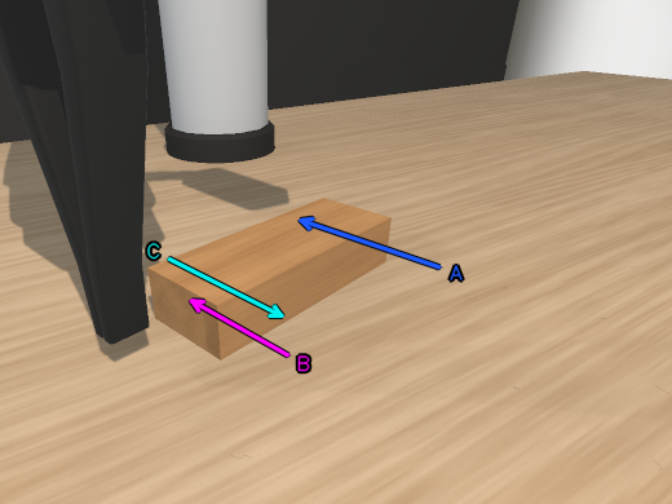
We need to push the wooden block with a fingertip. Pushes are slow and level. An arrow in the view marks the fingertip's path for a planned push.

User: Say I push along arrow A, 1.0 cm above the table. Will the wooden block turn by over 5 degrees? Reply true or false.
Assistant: true
